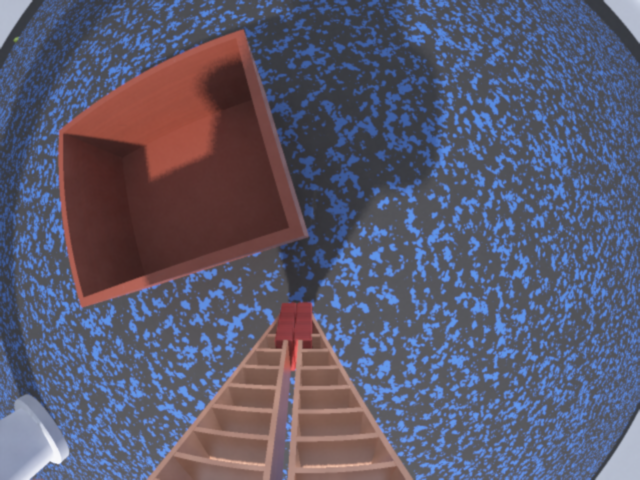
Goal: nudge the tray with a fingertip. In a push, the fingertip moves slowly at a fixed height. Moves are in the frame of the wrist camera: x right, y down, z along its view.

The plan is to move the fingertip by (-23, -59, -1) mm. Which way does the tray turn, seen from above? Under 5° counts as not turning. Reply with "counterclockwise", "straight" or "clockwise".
counterclockwise

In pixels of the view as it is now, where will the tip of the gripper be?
(252, 200)

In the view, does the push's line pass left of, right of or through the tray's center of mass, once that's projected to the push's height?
Right of it
